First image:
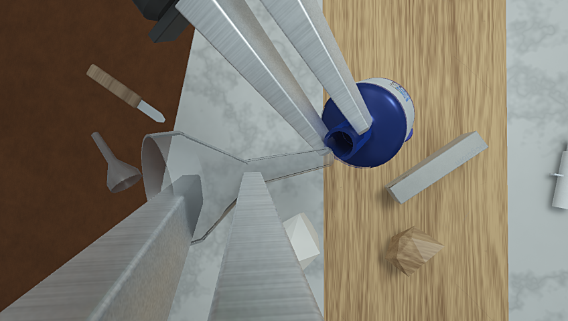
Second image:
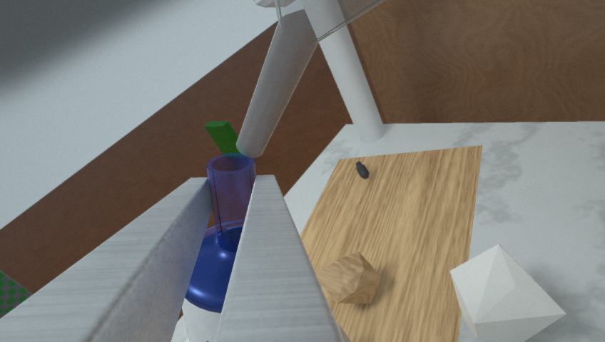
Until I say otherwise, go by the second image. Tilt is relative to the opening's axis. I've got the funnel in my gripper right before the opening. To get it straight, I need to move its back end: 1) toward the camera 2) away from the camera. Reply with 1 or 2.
2

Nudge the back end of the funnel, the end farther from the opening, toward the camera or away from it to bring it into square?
Away from it

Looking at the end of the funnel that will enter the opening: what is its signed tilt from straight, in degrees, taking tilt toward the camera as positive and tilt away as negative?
-22°

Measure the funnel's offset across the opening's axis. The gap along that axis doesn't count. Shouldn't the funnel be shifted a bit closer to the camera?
Yes

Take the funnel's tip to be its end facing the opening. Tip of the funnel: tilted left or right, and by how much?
Left by 20°

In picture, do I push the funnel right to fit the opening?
No

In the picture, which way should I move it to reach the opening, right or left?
left
